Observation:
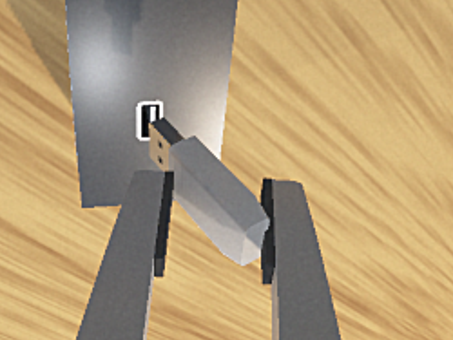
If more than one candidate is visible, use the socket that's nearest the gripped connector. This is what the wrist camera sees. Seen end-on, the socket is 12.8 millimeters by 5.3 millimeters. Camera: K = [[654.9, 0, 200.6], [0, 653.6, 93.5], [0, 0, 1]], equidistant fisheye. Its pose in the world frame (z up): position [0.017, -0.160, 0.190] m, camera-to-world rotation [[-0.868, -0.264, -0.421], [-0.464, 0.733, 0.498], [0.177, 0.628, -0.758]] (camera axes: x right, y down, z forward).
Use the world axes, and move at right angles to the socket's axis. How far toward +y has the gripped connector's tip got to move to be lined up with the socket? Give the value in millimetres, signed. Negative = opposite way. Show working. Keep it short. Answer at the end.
Move to the right ≈ -0.9 mm, along [-0.84, -0.54, 0.00]
Move further from the camera ≈ 10.5 mm, along [-0.54, 0.84, 0.00]
y: -0.9 × -0.54 + 10.5 × 0.84 = 9.3 mm
So: +9.3

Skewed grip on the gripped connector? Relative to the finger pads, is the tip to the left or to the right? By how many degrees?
37 deg left

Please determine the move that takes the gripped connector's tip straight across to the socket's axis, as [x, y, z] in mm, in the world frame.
[-5.0, 9.3, 0.0]

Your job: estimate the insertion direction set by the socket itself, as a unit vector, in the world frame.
[0.00, 0.00, -1.00]

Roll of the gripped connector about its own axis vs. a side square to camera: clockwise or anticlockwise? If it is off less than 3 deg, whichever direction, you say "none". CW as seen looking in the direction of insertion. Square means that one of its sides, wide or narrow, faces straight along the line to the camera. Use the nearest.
Clockwise

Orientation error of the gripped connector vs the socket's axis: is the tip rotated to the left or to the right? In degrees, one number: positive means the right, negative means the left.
-24

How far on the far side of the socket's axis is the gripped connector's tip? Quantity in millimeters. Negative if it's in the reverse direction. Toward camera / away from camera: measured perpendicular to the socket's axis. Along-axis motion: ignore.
-10.5

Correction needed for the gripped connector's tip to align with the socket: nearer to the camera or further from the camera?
Further

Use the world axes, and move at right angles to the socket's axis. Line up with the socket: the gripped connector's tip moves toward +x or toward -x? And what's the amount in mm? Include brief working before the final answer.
Move to the right ≈ -0.9 mm, along [-0.84, -0.54, 0.00]
Move further from the camera ≈ 10.5 mm, along [-0.54, 0.84, 0.00]
x: -0.9 × -0.84 + 10.5 × -0.54 = -4.9 mm
So: 4.9 mm -x

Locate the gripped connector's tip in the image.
[156, 136]

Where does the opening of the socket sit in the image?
[150, 121]

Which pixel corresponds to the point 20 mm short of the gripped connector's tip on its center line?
[199, 183]

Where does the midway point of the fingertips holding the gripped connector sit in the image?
[217, 184]

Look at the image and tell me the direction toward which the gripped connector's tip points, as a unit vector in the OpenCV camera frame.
[-0.56, -0.52, 0.64]

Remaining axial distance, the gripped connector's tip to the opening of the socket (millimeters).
18.0 mm

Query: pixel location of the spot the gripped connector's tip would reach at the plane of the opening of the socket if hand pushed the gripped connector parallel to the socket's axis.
[148, 93]

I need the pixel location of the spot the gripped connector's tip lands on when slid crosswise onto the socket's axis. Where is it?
[158, 164]
